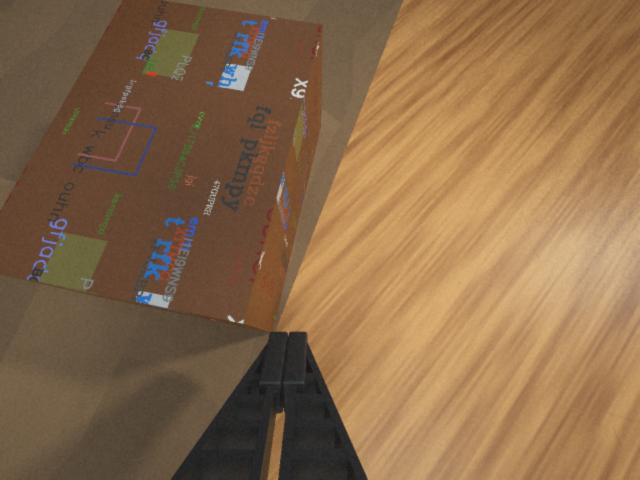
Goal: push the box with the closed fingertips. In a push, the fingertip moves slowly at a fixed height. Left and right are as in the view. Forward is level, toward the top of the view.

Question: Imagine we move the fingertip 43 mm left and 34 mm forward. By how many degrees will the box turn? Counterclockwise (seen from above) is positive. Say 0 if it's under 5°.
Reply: -26

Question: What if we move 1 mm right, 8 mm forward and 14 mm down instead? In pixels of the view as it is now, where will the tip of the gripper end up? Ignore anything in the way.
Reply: (294, 325)

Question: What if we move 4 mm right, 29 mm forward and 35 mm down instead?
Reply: (304, 284)
